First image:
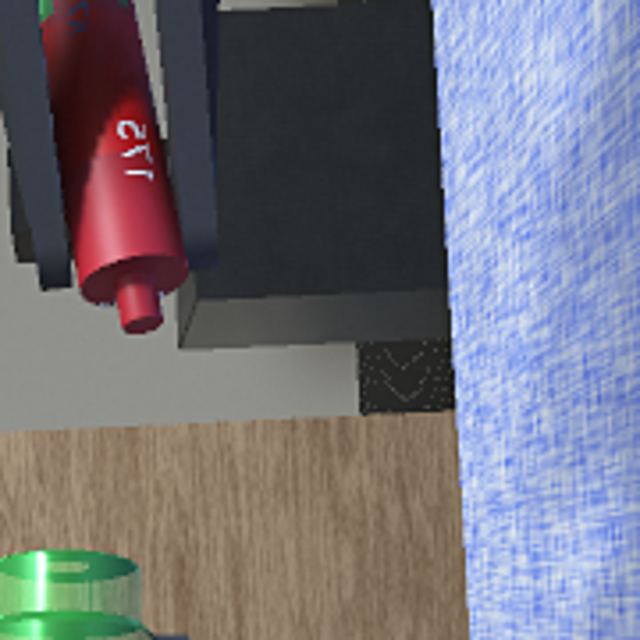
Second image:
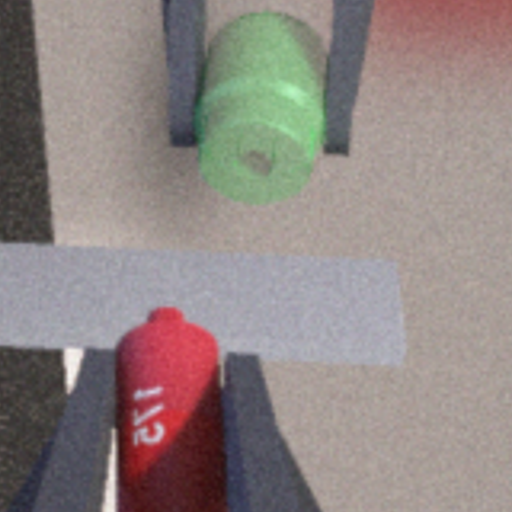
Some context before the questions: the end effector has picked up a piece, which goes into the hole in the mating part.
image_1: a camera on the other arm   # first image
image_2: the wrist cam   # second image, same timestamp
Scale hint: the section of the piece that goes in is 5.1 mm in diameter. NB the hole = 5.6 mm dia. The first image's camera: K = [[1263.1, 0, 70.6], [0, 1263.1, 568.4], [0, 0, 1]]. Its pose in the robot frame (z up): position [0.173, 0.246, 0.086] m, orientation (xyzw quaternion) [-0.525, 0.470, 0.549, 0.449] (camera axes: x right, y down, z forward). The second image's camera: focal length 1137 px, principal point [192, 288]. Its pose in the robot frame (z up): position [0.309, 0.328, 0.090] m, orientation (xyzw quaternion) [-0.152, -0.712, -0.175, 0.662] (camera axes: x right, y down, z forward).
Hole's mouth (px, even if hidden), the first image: [65, 566]
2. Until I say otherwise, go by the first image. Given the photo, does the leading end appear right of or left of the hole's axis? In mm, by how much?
9.0 mm right
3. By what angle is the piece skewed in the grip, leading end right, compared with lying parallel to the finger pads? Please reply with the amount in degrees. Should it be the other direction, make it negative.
3
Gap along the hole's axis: 29.9 mm
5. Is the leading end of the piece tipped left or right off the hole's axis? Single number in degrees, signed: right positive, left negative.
10
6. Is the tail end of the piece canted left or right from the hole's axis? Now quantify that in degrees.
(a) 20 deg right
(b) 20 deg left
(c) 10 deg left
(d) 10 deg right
c
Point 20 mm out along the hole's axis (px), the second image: [240, 264]
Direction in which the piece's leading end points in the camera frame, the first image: [0.17, 0.96, -0.23]
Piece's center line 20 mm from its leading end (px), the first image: [114, 177]
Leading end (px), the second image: [165, 318]
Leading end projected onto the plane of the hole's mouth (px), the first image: [144, 568]
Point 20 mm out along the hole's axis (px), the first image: [67, 401]
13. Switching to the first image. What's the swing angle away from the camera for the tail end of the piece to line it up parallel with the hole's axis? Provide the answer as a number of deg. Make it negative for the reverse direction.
0
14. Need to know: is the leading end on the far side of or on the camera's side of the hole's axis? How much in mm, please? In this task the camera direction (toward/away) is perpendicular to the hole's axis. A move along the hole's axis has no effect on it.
0.8 mm to the far side
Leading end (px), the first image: [143, 325]
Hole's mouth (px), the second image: [254, 165]
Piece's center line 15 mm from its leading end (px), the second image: [169, 411]
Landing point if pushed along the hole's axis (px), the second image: [193, 164]
